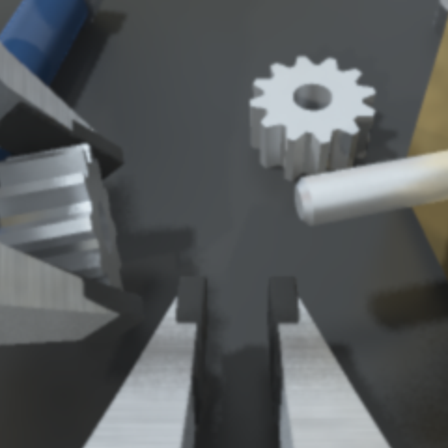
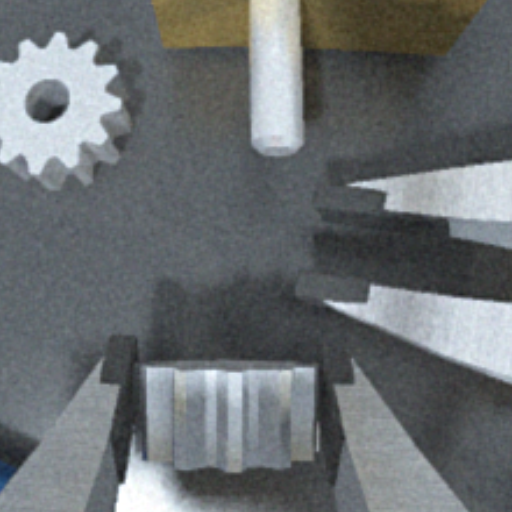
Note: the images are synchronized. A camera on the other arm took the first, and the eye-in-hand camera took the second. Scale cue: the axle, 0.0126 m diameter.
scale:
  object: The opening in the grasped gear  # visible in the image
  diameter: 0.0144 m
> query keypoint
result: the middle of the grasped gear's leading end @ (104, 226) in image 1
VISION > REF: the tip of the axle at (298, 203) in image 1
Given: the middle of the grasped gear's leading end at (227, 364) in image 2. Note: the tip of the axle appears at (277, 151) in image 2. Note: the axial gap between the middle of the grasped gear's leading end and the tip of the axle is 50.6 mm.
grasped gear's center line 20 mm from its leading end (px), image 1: (30, 241)
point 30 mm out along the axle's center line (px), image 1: (182, 225)
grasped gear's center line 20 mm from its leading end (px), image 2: (227, 445)
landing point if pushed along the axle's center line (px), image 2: (228, 161)
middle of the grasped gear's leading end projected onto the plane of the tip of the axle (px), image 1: (285, 192)
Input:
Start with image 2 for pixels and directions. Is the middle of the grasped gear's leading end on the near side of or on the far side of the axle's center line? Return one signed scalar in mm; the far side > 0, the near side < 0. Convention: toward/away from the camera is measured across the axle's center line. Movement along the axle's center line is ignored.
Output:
9.5
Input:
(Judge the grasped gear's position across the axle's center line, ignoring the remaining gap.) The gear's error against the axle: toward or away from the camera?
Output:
Away
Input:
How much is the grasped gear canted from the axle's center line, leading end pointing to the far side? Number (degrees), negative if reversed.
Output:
-1
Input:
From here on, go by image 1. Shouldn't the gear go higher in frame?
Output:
No
